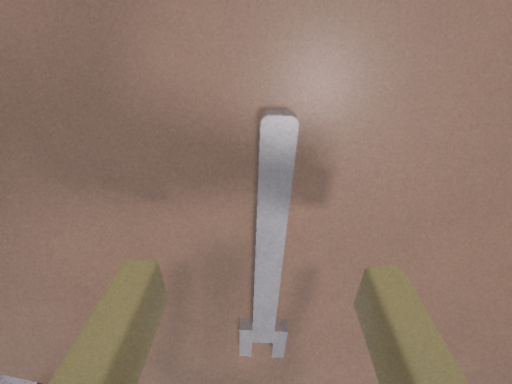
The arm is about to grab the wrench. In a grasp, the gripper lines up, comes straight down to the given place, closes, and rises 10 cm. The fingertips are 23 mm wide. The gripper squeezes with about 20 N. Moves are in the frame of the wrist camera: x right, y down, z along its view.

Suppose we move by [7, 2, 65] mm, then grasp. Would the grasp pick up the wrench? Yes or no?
Yes
